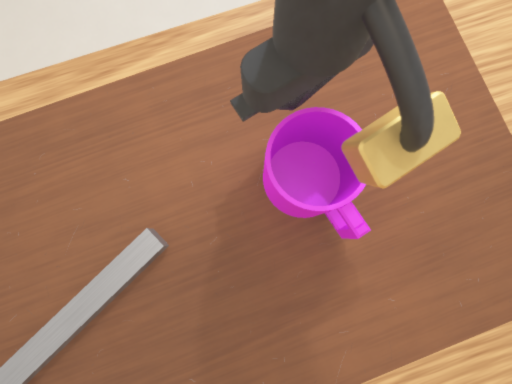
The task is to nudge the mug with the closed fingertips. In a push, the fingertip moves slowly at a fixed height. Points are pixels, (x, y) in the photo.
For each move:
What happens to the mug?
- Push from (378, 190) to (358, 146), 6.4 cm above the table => It slides, and turns counterclockwise by about 30° (seen from above).
